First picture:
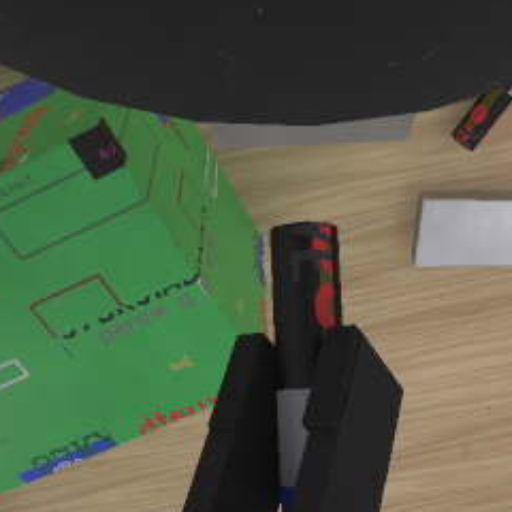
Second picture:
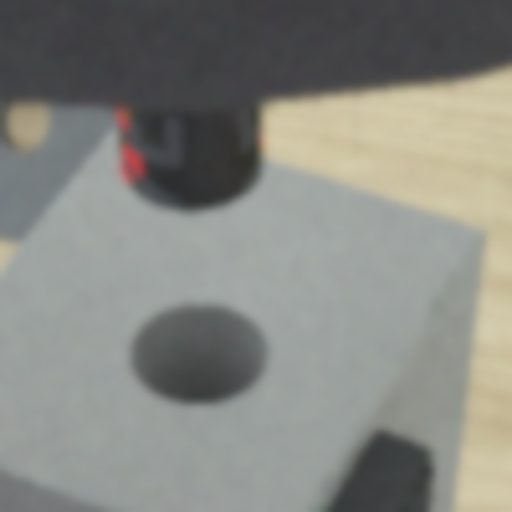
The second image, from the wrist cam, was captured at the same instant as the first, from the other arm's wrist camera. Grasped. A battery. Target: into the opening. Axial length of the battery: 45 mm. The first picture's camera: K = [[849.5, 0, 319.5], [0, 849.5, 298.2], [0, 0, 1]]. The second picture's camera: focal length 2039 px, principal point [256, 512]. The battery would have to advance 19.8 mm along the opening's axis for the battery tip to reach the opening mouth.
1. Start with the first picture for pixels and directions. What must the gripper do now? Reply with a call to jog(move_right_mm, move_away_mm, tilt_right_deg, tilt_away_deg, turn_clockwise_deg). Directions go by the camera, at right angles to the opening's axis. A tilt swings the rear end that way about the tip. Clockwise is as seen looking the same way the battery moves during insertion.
jog(0.0, 0.0, 0, 0, 0)
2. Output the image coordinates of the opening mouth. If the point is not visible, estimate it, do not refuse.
[297, 102]
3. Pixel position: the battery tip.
[303, 227]
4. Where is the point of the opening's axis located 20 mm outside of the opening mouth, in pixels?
[303, 228]
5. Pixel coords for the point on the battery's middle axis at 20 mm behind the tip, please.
[309, 357]
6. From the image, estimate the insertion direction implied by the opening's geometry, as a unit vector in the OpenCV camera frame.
[-0.05, -0.99, 0.10]
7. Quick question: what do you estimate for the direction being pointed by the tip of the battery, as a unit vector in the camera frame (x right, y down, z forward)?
[-0.05, -0.99, 0.10]
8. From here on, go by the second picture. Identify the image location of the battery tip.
[192, 166]
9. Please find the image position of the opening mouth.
[199, 353]
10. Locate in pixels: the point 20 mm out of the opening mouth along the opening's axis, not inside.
[192, 164]
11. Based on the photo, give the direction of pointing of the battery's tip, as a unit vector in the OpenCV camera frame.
[0.00, 0.63, 0.78]
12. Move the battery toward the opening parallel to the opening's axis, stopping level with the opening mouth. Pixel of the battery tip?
[198, 353]
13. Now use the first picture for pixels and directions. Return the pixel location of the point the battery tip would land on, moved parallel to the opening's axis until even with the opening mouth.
[298, 102]
